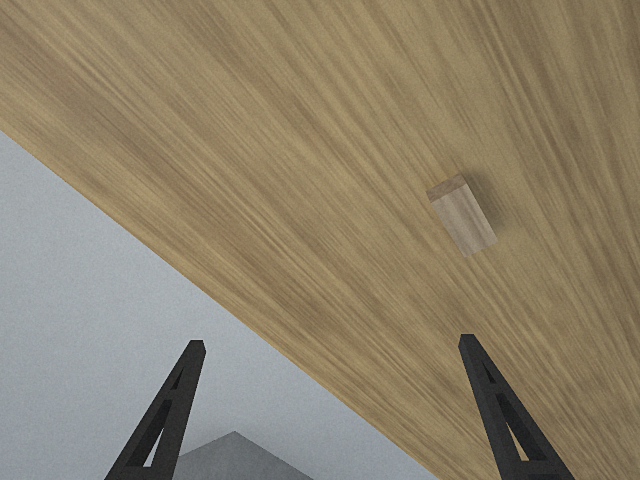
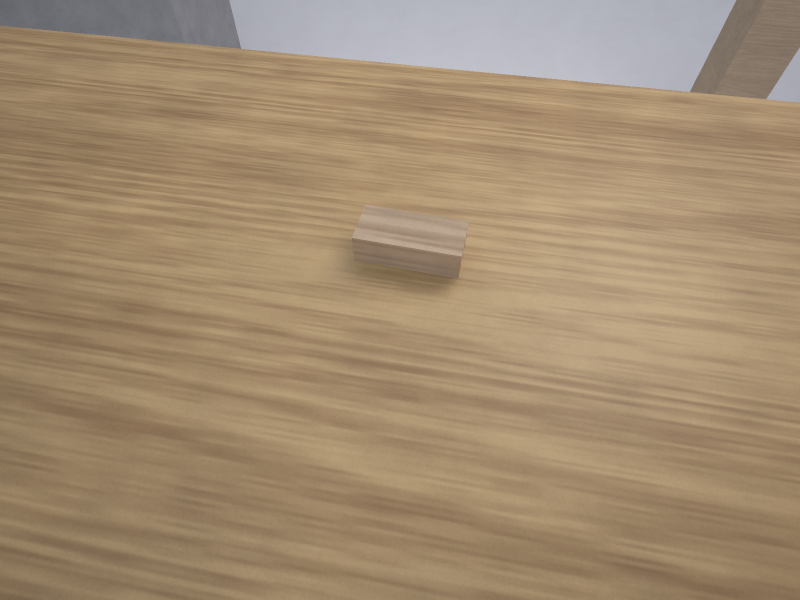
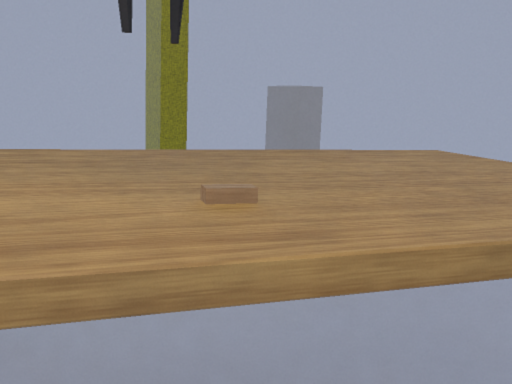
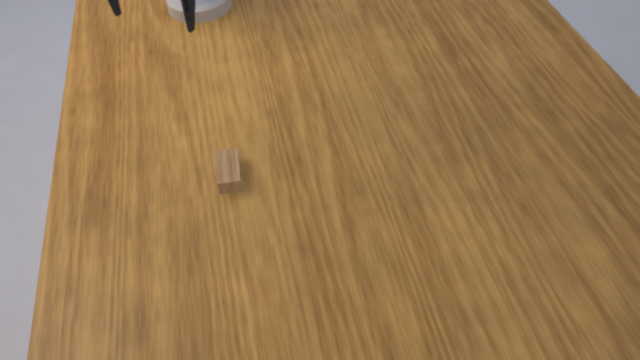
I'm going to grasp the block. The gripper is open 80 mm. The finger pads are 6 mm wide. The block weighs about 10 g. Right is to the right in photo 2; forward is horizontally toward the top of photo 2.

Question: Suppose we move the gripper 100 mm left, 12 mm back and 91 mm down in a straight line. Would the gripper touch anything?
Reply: No.
